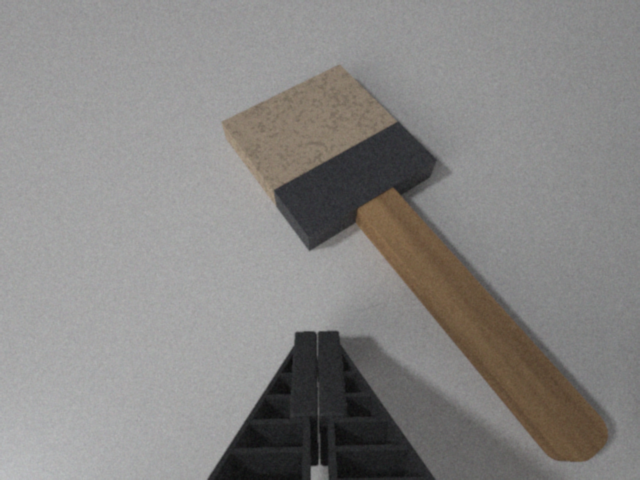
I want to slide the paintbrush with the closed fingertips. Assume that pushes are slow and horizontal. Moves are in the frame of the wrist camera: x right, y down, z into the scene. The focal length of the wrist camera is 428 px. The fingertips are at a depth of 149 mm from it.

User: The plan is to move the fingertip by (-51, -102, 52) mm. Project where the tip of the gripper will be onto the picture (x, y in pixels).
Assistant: (210, 106)

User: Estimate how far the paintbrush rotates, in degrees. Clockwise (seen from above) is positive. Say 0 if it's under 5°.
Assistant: 0

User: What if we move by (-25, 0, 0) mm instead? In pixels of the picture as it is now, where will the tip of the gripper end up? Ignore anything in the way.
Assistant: (244, 354)

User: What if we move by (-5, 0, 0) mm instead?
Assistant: (304, 354)

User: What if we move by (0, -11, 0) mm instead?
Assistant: (317, 322)
